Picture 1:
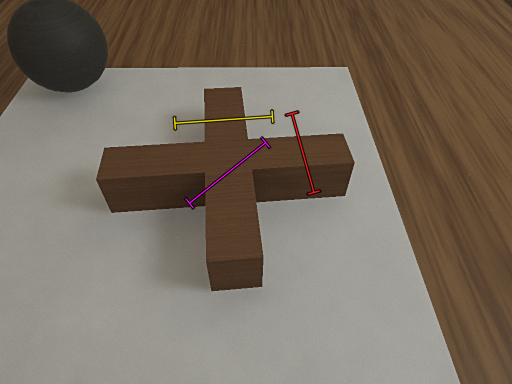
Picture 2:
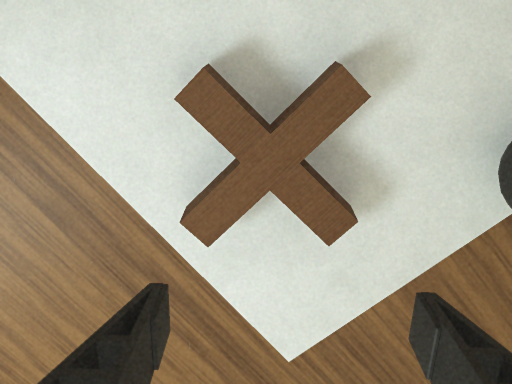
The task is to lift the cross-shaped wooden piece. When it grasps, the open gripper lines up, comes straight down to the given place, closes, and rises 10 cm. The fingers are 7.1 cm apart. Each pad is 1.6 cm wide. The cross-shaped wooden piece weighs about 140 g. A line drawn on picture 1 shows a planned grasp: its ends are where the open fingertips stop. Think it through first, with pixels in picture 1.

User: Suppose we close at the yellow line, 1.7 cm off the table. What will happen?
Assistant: Open fingertips: (174, 123) and (272, 116)
Way in: clear.
The fingers overlap it by 1.3 cm from their tips.
Width at the pads: 2.7 cm
Once gripped, the pads press on it head-on.
Weight: about 140 g
Center of mass: (228, 172), 5.2 cm horizontally from the middle of where it's gripped
The pads can hold that.
Answer: It's held firmly, and lifts cleanly.
